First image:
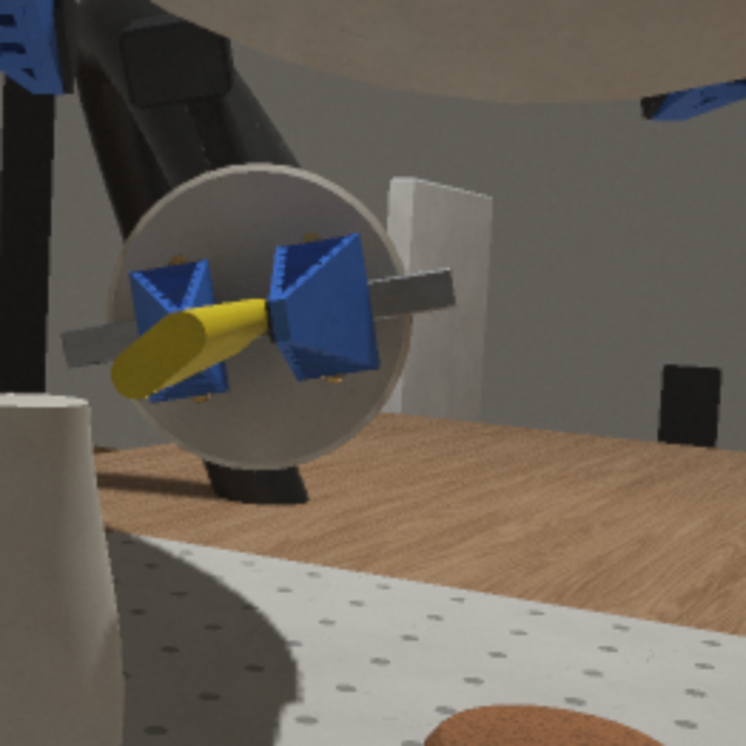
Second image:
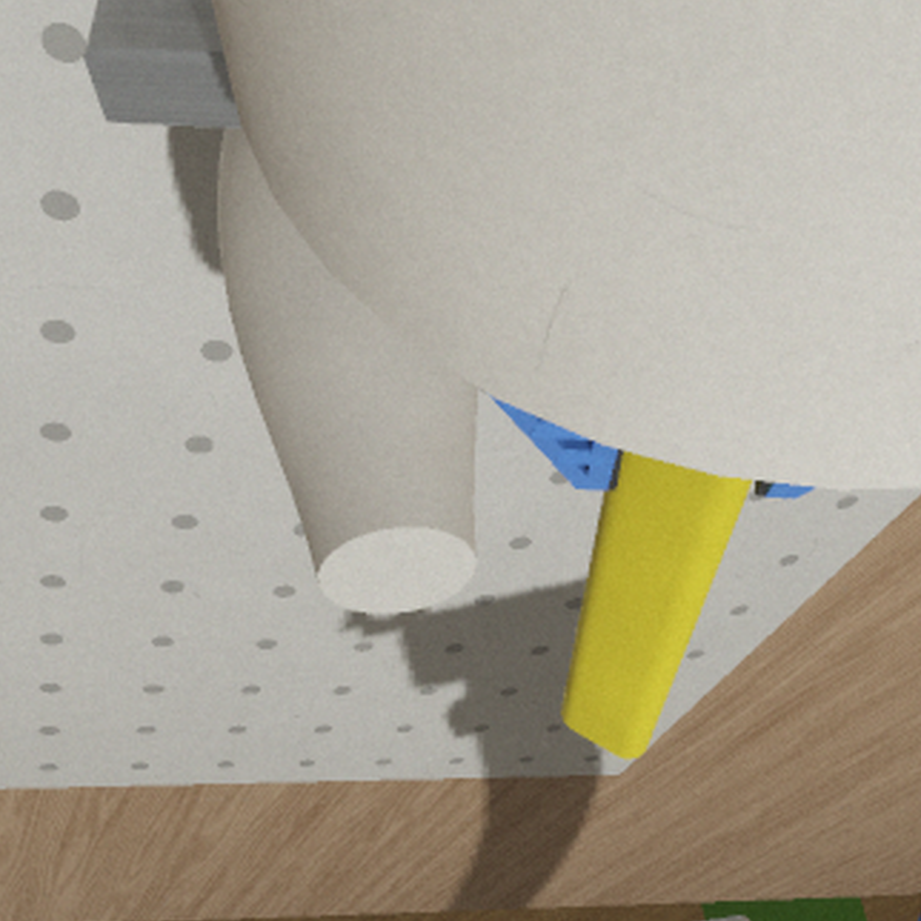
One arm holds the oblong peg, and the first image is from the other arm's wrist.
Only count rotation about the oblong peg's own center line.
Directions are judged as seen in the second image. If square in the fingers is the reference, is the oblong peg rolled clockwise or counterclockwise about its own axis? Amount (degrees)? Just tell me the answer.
30° clockwise
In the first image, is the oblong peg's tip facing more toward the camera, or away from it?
toward
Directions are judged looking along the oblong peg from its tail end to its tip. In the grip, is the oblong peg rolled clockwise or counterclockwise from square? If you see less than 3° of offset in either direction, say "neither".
clockwise
